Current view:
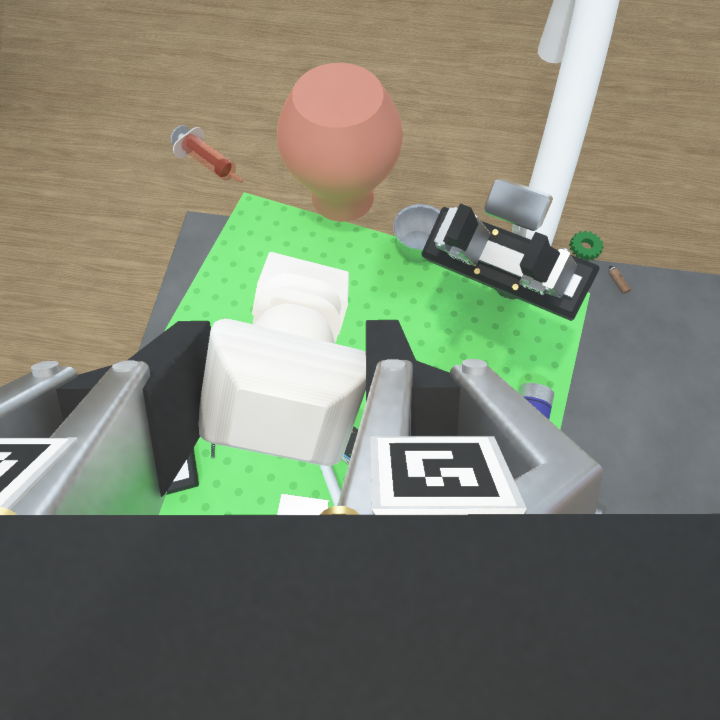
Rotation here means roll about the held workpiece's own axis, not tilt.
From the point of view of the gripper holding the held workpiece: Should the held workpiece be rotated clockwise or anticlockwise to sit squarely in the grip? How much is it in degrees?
16 degrees anticlockwise
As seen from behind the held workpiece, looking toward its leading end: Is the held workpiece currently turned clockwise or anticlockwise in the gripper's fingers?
Clockwise
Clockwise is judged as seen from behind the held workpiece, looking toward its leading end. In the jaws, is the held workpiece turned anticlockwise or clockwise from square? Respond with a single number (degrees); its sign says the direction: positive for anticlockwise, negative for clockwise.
-16
